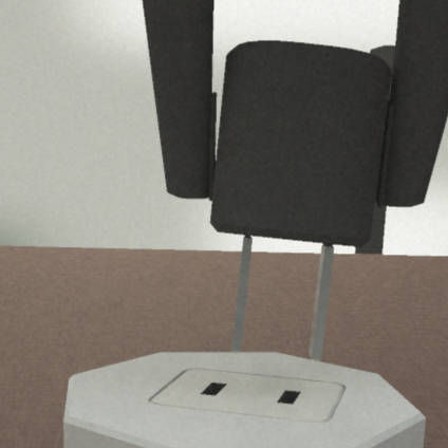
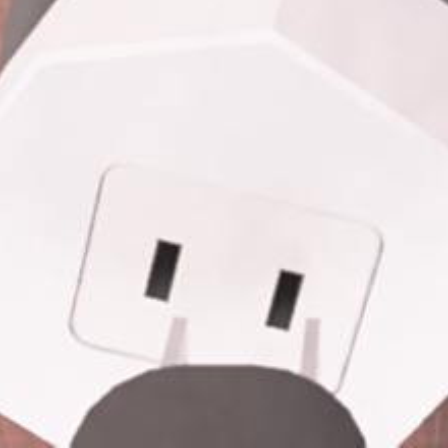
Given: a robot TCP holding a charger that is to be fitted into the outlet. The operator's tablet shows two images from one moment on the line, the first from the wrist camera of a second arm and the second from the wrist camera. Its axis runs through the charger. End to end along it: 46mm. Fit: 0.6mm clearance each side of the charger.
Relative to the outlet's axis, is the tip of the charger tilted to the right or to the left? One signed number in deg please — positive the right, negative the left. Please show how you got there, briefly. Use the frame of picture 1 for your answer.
Tip at [275, 354]
30 mm back along its center line: [296, 164]
If it were straight, that would be at [285, 163]
The difference has a component of 11.8 px to the right
At about 6.51 px/mm, that's 11.8 / 6.51 = 1.8 mm
Its rear end leans asin(1.8 / 30) = 3° that way, so its tip points to the left
Answer: -3

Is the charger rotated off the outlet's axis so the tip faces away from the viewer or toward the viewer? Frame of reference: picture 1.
Toward

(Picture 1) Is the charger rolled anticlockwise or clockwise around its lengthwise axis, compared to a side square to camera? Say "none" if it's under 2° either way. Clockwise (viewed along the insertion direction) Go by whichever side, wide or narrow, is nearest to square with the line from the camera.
Anticlockwise

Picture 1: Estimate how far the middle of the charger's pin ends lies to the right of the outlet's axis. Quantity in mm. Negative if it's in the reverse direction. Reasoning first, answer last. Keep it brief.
Tip at [275, 354], outlet at [251, 392]
Gap along the axis ≈ 6.8 mm
Pushed straight in, it lands at [273, 394]
Its miss has a component of 22.2 px to the right
Scale that way ≈ 6.11 px/mm
Offset = 22.2 / 6.11 = 3.6 mm
Answer: 3.6

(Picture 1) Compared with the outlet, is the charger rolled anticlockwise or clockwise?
Anticlockwise

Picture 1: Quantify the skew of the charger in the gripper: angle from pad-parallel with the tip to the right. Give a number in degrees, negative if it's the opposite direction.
-4
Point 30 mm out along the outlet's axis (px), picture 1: [259, 207]
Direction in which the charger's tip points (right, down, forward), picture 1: [-0.10, 0.98, 0.17]
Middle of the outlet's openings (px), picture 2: [223, 285]
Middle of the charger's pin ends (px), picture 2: [247, 344]
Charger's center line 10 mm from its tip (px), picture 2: [234, 419]
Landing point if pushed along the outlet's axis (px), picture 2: [259, 292]
